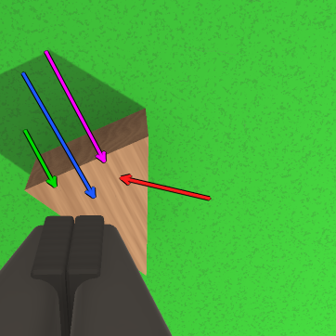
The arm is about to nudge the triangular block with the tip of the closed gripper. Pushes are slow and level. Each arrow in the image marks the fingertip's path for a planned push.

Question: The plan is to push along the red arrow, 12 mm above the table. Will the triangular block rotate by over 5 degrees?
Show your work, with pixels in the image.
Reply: The push goes from (208, 198) to (121, 178).
In the image, it goes mostly left.
The center of mass is at (108, 184). Projected to the push's height, it's at (108, 177).
The push's line passes through the center of mass.
Pushing left, through the center of mass, slides it with almost no turn.
Answer: No.
